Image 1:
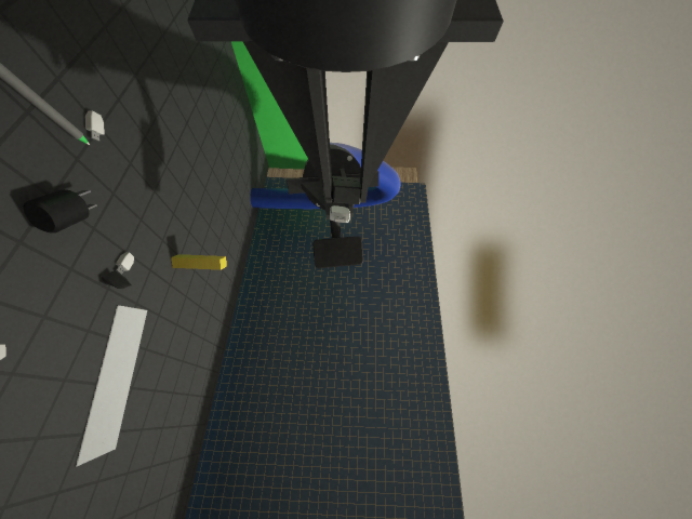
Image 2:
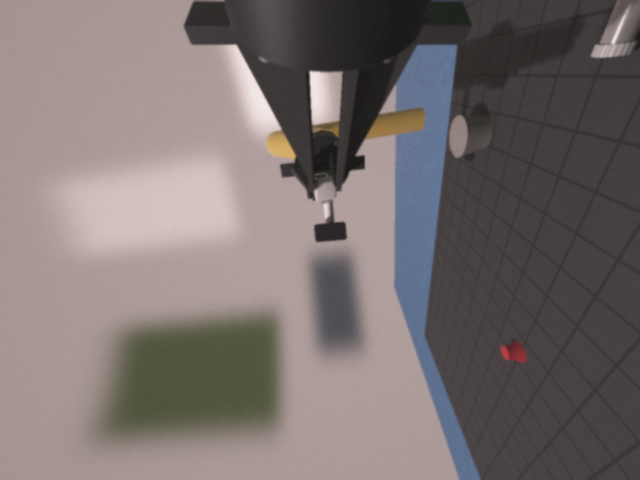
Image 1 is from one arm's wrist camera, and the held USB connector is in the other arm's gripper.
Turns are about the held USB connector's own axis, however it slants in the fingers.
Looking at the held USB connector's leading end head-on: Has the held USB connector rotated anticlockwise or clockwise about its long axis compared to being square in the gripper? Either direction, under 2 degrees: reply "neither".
Clockwise
